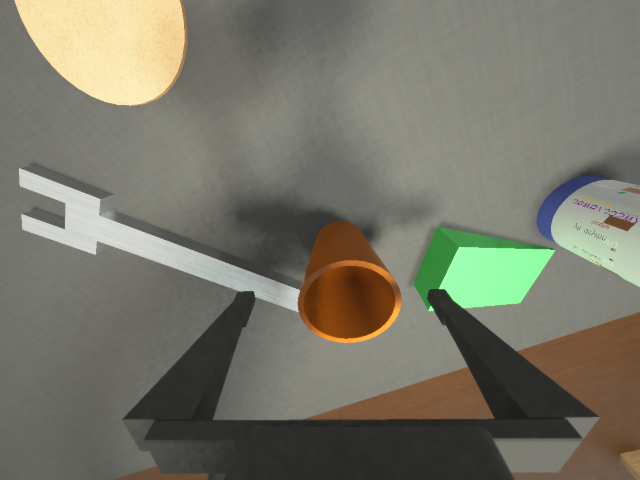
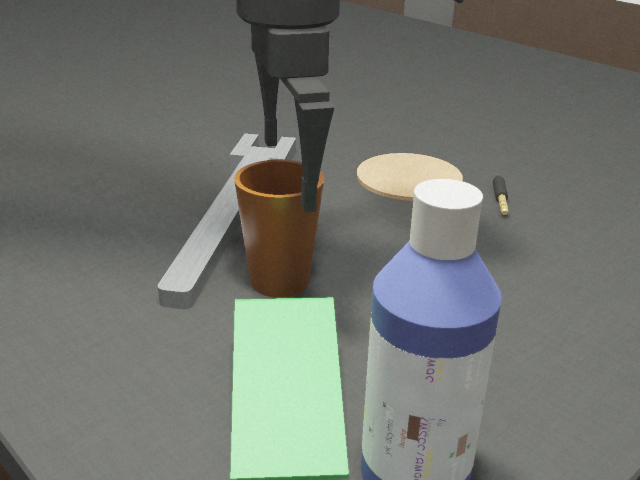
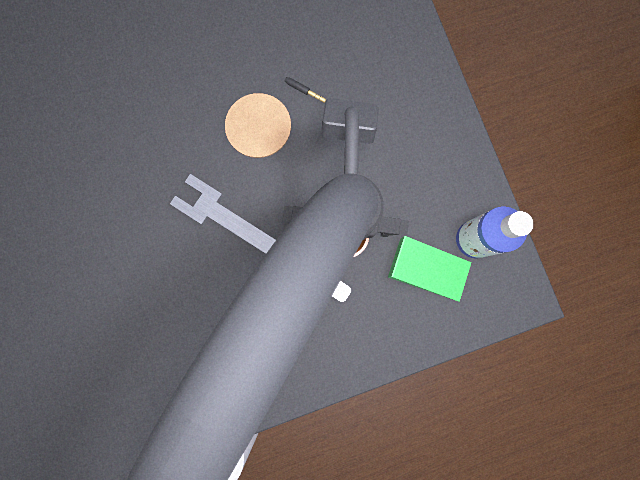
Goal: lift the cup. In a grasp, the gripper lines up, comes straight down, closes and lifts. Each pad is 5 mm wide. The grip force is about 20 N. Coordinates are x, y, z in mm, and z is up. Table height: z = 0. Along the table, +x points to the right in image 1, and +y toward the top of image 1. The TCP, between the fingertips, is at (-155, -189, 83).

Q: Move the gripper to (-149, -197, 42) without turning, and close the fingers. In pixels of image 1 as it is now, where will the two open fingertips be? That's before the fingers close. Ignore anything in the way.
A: (276, 270) and (411, 268)

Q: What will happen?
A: It's held firmly, and lifts cleanly.

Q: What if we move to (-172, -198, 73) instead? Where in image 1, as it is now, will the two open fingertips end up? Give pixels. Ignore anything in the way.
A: (233, 296) and (391, 294)

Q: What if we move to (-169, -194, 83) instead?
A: (231, 302) and (401, 300)

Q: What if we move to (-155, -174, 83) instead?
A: (252, 273) and (432, 271)

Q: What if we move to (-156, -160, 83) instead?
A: (247, 251) and (435, 249)

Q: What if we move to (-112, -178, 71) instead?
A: (329, 269) and (495, 267)

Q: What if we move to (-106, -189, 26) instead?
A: (334, 250) and (462, 249)

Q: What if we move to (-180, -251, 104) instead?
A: (216, 399) and (379, 398)

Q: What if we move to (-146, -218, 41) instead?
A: (283, 292) and (411, 290)
